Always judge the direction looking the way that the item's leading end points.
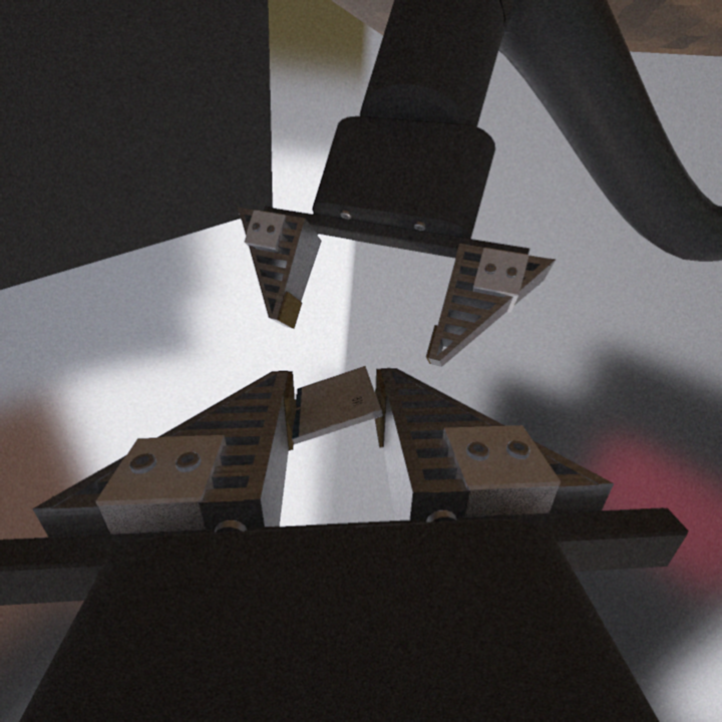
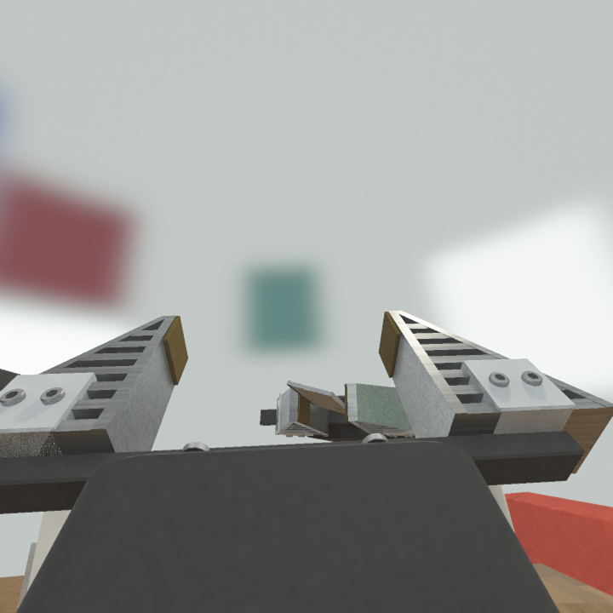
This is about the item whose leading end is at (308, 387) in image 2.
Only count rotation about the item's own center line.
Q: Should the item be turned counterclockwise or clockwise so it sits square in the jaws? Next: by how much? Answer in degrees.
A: Clockwise, 17°
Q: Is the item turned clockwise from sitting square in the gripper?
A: No
